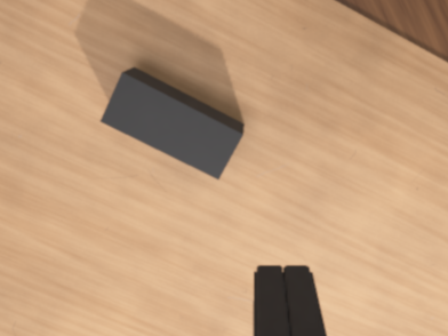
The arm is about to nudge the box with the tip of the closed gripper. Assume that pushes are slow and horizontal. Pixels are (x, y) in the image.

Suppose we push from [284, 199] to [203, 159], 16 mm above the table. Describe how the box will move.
It slides, and turns clockwise by about 10° (seen from above).

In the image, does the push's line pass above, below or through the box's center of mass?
Below it

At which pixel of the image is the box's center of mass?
[176, 122]

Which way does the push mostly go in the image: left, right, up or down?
left
